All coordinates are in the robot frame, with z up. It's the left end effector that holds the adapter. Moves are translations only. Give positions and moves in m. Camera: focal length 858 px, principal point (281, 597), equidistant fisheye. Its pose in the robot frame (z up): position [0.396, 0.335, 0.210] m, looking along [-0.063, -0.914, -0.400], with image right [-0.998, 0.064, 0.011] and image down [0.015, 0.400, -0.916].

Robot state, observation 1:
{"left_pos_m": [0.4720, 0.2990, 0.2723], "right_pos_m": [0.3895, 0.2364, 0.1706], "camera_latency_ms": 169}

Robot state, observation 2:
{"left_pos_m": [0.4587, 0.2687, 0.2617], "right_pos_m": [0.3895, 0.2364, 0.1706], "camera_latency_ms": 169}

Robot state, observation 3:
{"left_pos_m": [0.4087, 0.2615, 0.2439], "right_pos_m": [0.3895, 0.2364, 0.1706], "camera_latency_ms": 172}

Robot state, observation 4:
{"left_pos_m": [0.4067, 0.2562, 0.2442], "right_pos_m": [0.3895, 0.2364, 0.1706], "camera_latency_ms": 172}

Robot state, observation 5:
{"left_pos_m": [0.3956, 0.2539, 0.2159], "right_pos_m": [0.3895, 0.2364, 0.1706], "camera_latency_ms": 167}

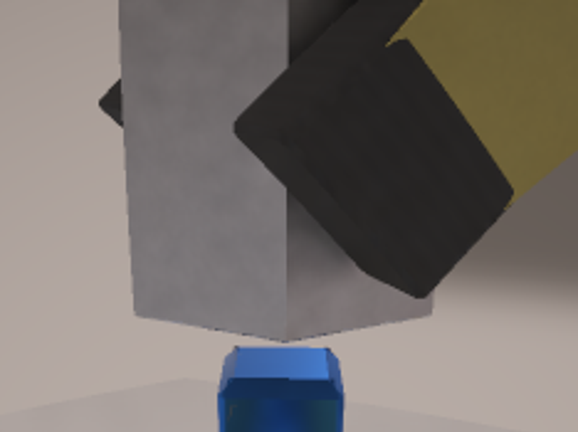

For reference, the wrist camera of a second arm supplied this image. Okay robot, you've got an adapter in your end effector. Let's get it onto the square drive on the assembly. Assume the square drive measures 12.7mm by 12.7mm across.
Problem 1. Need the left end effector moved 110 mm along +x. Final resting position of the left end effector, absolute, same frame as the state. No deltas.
[0.5056, 0.2539, 0.2159]
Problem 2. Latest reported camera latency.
167 ms
